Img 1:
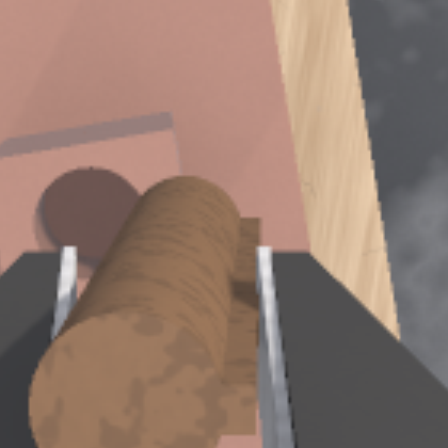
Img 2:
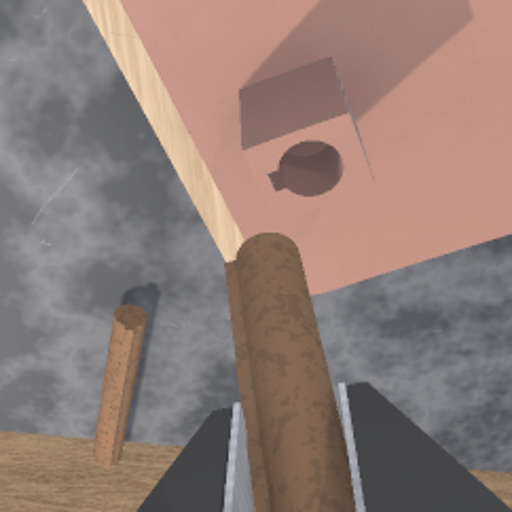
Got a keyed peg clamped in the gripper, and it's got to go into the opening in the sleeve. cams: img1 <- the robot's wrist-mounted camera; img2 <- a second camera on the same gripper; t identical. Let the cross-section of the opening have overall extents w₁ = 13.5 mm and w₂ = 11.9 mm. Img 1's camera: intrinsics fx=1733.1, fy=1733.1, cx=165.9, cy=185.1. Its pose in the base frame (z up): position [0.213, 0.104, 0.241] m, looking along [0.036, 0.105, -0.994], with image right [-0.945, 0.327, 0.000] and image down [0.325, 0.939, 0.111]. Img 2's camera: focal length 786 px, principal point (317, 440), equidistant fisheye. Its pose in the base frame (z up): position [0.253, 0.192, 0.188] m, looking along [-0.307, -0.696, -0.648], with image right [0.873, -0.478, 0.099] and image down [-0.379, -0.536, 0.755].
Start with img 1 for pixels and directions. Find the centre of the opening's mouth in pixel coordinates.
(90, 224)
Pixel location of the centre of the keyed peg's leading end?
(185, 232)
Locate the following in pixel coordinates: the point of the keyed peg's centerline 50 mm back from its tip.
(147, 345)
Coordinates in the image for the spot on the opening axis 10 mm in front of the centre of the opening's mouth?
(86, 237)
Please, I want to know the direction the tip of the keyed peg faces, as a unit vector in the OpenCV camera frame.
[0.06, -0.11, 0.99]
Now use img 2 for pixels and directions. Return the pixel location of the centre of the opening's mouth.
(310, 169)
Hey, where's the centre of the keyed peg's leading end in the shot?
(267, 259)
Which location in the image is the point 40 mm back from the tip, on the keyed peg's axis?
(303, 444)
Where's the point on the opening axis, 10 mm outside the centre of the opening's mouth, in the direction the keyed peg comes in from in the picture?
(316, 197)
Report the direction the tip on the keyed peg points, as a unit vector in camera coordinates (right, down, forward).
[-0.16, -0.74, 0.65]
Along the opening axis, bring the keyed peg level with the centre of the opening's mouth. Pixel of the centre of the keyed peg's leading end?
(261, 189)
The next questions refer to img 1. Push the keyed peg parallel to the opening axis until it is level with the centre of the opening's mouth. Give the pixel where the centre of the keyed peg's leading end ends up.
(182, 203)
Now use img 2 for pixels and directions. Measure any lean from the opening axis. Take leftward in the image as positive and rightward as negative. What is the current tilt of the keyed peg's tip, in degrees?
3°
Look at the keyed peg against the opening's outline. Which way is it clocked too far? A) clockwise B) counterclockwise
A
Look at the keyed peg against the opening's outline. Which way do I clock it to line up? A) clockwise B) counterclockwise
B
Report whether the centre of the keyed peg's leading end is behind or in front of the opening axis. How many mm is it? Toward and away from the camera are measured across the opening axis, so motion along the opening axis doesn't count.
Behind, 2.9 mm
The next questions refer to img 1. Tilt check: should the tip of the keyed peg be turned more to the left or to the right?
left
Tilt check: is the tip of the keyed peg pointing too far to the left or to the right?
right
